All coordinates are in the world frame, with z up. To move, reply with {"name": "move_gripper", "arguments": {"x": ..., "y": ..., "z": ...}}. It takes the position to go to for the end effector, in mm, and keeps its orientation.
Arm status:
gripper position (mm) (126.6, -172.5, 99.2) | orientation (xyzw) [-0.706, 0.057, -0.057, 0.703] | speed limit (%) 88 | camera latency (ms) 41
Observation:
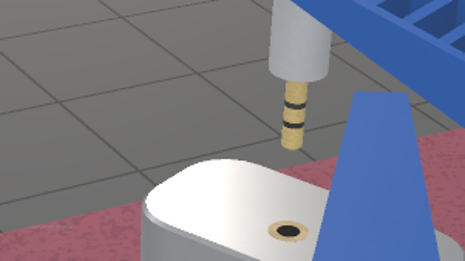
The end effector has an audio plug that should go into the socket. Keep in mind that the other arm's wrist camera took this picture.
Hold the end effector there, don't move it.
{"name": "move_gripper", "arguments": {"x": 126.6, "y": -172.5, "z": 99.2}}
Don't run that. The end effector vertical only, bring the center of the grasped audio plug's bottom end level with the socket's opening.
{"name": "move_gripper", "arguments": {"x": 126.6, "y": -172.5, "z": 82.7}}
